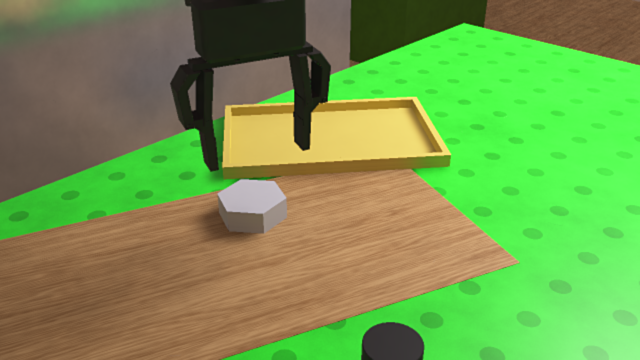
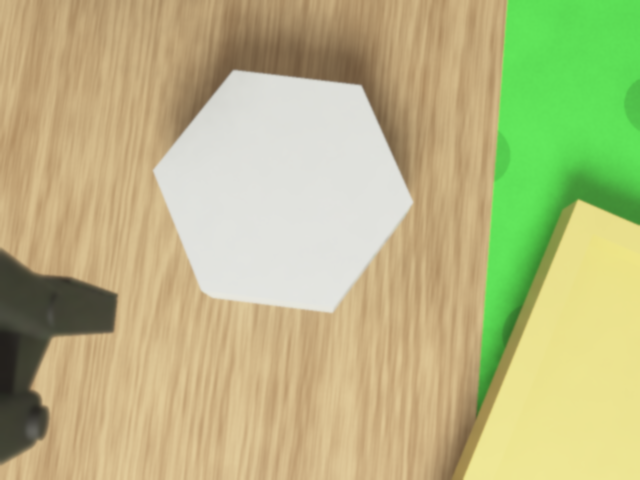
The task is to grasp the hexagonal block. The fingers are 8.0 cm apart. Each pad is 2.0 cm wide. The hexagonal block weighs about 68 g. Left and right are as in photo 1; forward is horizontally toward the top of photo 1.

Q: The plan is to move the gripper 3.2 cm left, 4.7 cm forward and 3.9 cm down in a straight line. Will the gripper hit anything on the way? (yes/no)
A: no
